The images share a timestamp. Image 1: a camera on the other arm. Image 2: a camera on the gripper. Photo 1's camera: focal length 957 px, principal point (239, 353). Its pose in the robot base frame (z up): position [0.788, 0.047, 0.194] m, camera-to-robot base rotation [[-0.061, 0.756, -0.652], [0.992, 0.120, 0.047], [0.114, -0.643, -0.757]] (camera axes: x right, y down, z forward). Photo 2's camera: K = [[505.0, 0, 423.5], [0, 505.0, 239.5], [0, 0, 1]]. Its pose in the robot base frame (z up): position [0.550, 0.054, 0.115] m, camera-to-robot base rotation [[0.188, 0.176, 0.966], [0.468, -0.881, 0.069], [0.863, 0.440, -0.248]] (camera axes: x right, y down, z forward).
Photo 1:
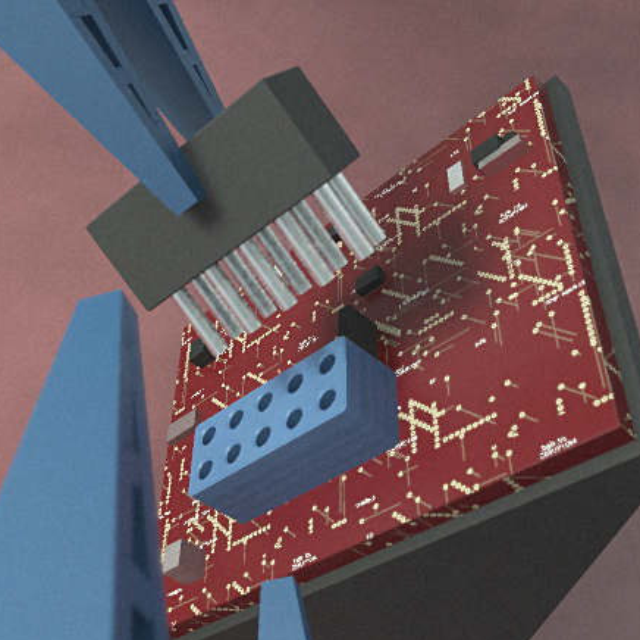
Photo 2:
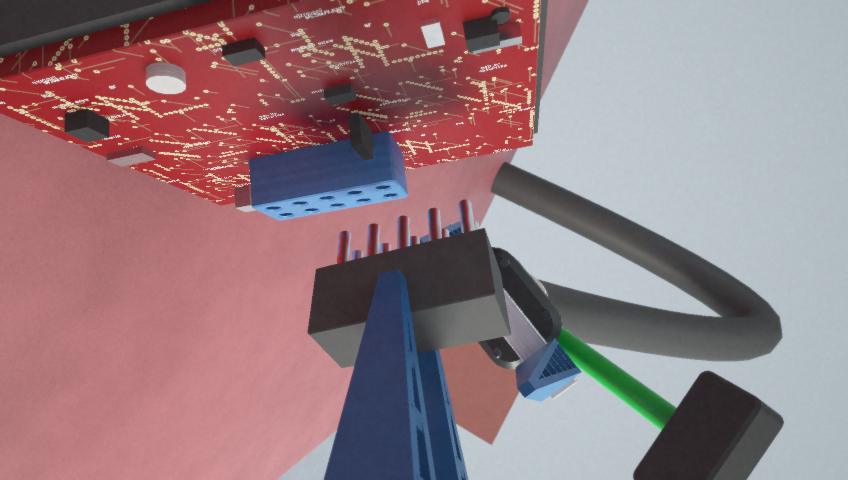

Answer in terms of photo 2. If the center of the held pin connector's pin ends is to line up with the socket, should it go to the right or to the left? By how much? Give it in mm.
19.5 mm left
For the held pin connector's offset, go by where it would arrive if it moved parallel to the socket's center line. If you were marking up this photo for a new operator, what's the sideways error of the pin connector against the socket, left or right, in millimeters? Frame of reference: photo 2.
Right, 19.5 mm
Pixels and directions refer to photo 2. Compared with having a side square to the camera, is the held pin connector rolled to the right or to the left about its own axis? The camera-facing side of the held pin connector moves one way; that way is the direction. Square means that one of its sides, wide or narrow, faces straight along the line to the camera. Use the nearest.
left
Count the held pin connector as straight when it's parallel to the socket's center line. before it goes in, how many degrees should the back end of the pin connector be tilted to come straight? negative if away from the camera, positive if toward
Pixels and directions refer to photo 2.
-29.6°
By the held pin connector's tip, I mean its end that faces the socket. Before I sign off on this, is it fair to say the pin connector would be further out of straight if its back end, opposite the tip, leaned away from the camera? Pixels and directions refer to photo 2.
No
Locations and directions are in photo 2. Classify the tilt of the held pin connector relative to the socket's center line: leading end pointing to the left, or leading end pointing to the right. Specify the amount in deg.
6.6 degrees right
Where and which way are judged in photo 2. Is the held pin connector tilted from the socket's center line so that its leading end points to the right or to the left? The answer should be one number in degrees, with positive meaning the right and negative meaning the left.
6.6
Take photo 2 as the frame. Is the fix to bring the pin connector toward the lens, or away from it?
Away from the lens, 12.3 mm.
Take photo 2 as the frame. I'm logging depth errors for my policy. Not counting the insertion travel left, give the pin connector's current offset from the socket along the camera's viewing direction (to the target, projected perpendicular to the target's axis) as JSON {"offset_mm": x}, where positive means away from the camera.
{"offset_mm": -12.3}
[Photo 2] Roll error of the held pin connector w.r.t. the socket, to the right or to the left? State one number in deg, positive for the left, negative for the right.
4.7
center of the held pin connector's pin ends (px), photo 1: (297, 298)
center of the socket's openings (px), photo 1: (262, 418)
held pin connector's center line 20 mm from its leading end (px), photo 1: (228, 201)
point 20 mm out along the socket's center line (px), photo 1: (179, 367)
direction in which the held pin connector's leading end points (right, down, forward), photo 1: [0.59, 0.80, 0.10]
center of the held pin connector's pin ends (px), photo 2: (408, 230)
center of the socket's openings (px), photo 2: (332, 202)
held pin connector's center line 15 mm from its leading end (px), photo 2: (409, 276)
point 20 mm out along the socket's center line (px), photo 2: (339, 272)
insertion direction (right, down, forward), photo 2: [-0.13, -0.97, 0.20]
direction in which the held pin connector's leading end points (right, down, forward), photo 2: [-0.04, -0.75, 0.66]
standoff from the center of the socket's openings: 13.2 mm
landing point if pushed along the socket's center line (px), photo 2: (402, 181)
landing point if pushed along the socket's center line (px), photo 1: (350, 336)
